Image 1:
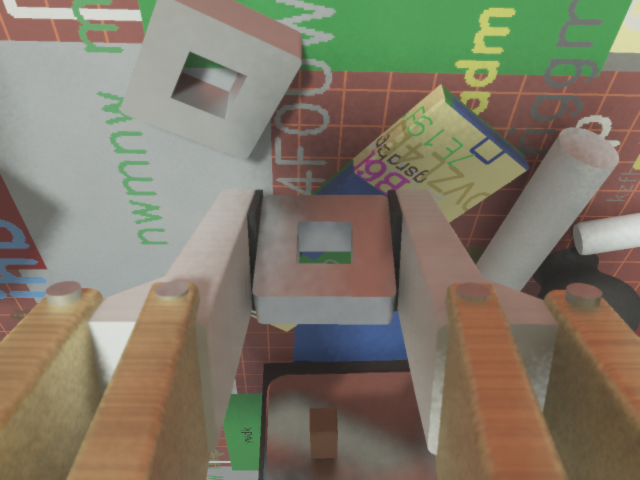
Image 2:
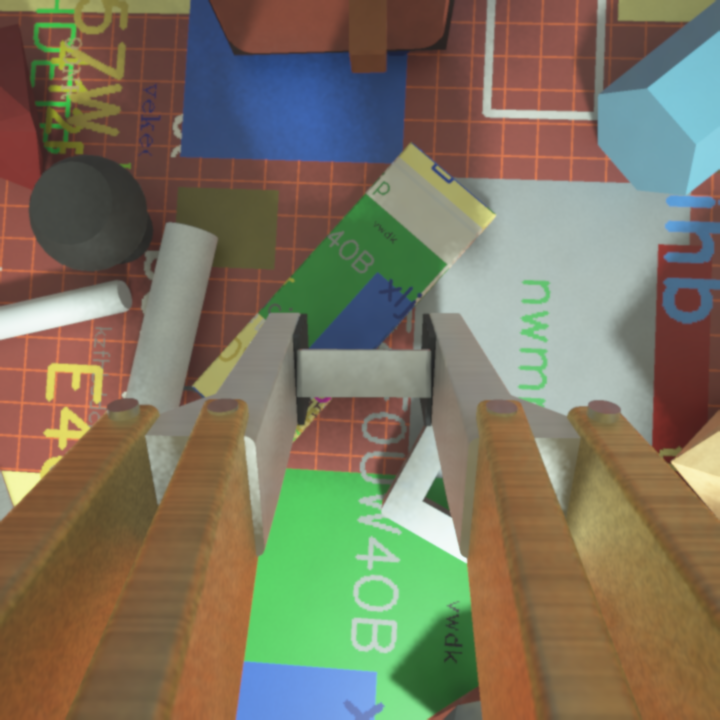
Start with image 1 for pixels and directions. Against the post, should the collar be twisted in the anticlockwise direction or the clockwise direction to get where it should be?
anticlockwise
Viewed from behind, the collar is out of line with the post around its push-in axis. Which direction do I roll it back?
Counterclockwise
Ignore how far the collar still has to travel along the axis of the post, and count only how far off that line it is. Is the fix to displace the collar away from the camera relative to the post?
No
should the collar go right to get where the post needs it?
no
